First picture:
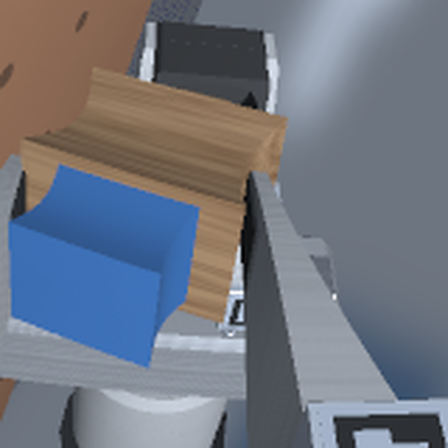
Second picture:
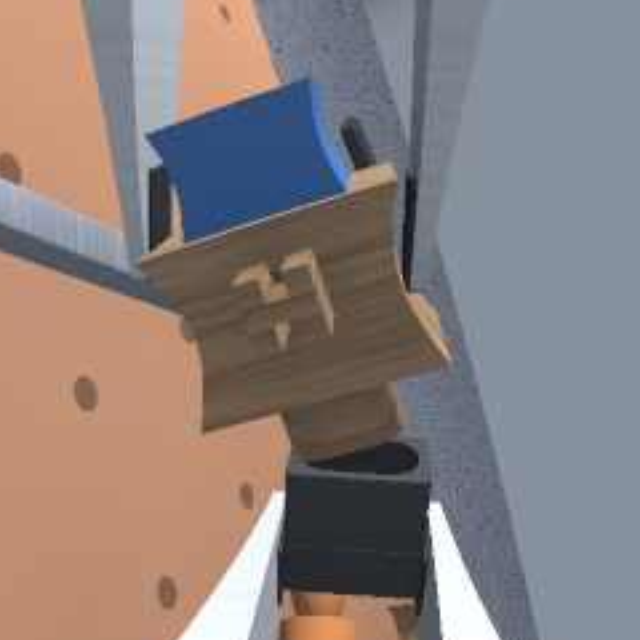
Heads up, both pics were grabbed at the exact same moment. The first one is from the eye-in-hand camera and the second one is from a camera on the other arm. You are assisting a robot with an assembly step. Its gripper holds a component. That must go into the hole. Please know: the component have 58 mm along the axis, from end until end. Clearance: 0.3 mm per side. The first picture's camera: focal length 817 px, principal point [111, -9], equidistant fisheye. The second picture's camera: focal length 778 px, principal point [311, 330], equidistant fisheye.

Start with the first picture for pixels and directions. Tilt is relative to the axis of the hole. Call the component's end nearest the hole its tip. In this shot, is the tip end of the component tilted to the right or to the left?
It's tilted to the right.
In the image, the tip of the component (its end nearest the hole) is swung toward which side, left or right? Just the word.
right
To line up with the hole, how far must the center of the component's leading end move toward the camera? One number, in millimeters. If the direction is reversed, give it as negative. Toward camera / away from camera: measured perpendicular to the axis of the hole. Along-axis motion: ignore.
-0.4
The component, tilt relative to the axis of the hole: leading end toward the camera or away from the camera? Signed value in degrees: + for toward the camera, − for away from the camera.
-3
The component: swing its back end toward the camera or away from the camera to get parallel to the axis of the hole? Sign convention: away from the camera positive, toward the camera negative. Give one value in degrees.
+3
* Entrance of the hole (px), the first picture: [209, 110]
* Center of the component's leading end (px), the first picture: [201, 118]
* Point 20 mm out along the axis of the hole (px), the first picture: [213, 165]
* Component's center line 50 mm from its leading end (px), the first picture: [102, 266]
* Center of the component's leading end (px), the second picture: [350, 436]
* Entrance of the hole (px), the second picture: [360, 455]
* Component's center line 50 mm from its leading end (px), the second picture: [254, 154]
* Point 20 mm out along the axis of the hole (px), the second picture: [367, 345]
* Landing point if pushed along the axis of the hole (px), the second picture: [349, 454]
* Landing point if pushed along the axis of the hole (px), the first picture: [201, 109]
